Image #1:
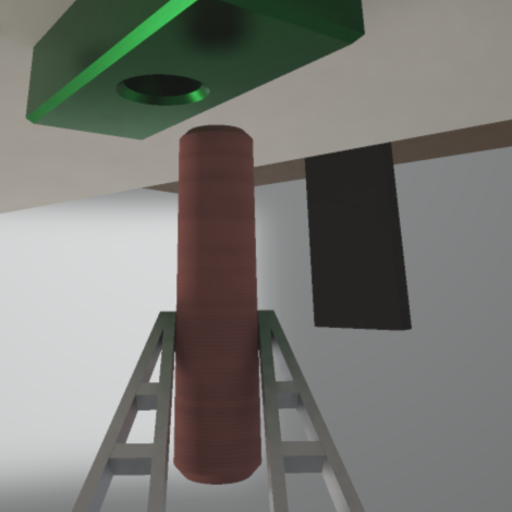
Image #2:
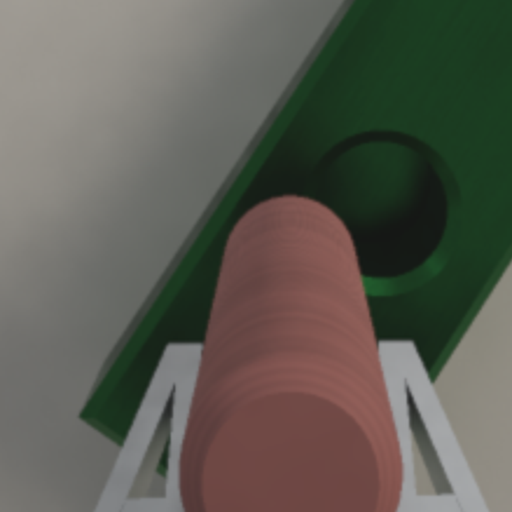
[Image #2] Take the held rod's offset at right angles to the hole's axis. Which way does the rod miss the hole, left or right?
left
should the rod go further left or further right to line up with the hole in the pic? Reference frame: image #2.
further right
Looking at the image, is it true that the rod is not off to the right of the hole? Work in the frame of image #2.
Yes
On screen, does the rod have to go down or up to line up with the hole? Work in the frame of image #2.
Up
